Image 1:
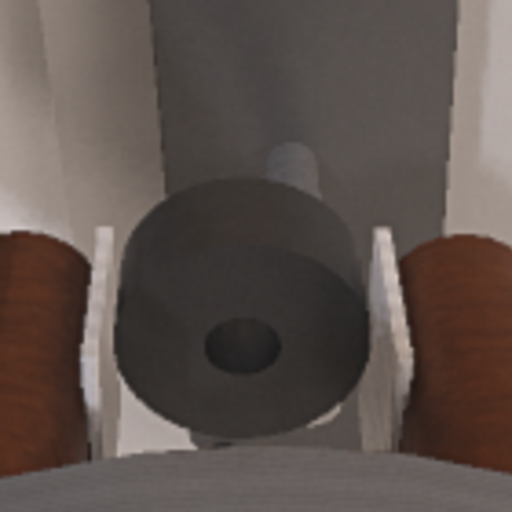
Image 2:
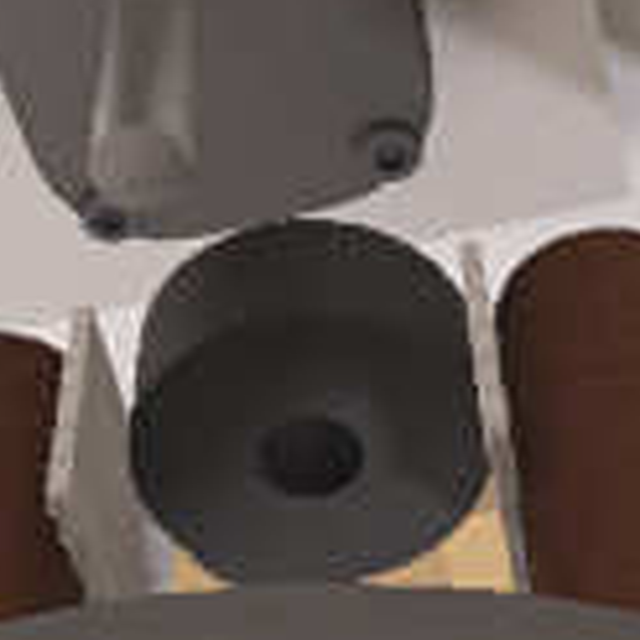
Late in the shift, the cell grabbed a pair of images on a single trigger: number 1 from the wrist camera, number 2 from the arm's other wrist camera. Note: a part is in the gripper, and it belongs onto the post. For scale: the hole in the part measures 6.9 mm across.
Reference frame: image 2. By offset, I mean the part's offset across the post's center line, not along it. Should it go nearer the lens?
Yes
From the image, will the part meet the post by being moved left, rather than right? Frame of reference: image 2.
Yes
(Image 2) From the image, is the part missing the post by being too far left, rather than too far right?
No
